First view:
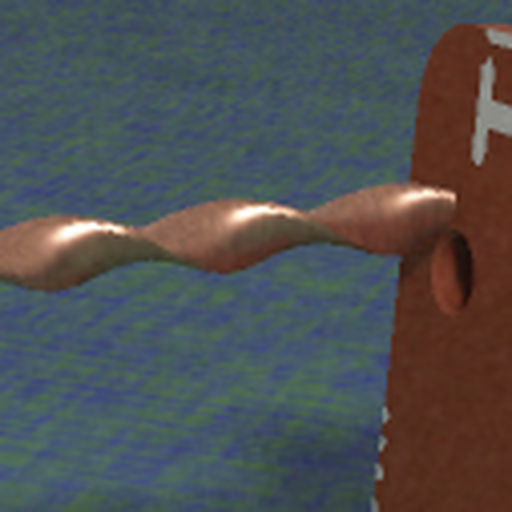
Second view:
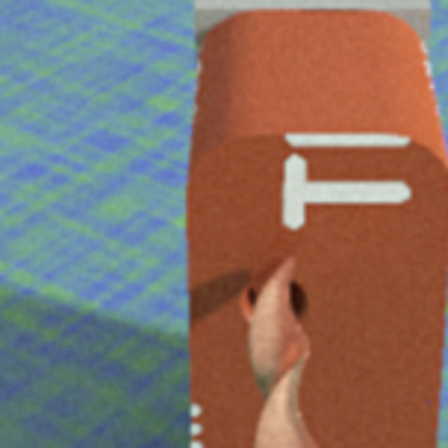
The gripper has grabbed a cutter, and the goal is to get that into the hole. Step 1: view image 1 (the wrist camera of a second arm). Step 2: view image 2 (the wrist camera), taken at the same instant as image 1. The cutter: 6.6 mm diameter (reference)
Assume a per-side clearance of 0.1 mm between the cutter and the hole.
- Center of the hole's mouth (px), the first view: (452, 272)
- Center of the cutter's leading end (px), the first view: (441, 215)
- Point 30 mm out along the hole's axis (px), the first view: (150, 270)
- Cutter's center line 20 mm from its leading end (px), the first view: (243, 235)
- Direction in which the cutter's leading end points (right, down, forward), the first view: [0.95, -0.10, 0.29]
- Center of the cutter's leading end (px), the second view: (274, 273)
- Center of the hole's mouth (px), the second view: (274, 303)
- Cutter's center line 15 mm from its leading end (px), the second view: (280, 364)
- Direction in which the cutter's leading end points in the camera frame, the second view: [-0.03, -0.55, 0.84]
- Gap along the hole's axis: 2 mm
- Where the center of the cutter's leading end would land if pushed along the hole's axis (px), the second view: (274, 265)
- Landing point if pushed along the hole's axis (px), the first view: (458, 215)

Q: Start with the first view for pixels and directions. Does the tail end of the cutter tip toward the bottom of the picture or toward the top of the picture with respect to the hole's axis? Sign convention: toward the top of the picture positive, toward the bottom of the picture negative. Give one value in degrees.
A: -6

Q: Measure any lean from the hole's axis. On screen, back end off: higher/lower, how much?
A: Lower, 6°

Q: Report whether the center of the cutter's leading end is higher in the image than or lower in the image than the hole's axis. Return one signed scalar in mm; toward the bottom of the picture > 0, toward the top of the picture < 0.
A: -5

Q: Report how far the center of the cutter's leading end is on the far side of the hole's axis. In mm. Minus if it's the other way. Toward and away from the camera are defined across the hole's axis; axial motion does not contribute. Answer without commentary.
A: -1

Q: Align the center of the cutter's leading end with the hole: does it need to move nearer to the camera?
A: No
